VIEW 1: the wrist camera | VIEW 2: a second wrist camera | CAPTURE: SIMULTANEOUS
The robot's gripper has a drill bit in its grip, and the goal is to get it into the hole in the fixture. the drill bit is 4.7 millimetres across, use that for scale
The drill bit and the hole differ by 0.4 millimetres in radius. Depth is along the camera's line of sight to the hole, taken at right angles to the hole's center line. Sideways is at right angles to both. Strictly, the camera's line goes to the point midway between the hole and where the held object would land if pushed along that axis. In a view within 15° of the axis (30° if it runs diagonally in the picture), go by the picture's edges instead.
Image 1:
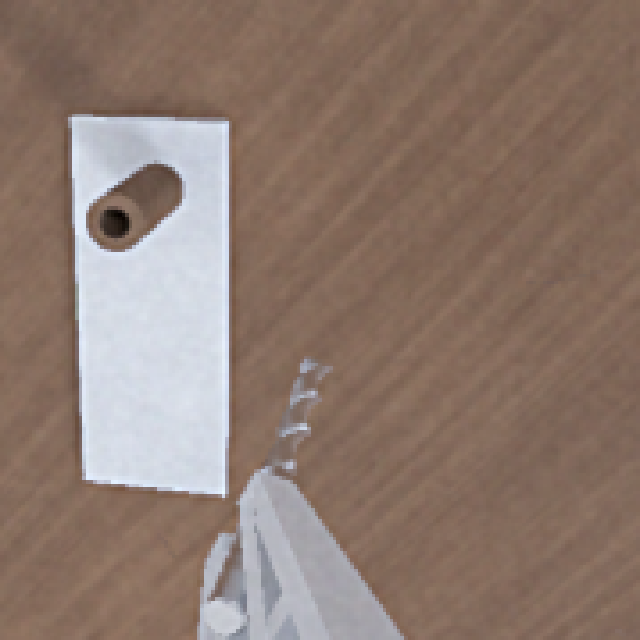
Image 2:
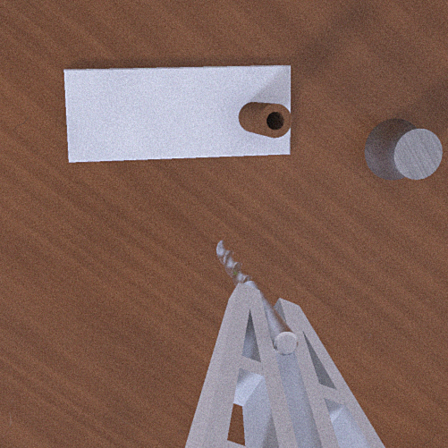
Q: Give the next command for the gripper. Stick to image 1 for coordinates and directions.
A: Shift the drill bit 36.0 mm to the left and 17.5 mm toward the top of the picture. Then slide it straight in.
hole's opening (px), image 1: (114, 223)
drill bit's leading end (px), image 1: (317, 364)
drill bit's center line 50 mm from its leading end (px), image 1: (261, 519)
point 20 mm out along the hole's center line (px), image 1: (74, 254)
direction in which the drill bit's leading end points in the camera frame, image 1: [0.29, -0.36, 0.88]
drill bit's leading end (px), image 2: (220, 247)
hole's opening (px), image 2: (275, 120)
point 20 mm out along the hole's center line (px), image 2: (296, 124)
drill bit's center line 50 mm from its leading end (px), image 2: (259, 305)
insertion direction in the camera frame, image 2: [-0.14, -0.17, 0.98]
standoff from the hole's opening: 8.7 mm
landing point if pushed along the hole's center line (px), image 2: (214, 240)
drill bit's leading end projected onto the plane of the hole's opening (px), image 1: (325, 346)

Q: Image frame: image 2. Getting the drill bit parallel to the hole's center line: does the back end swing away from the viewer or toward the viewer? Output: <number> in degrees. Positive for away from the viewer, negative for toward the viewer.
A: 1
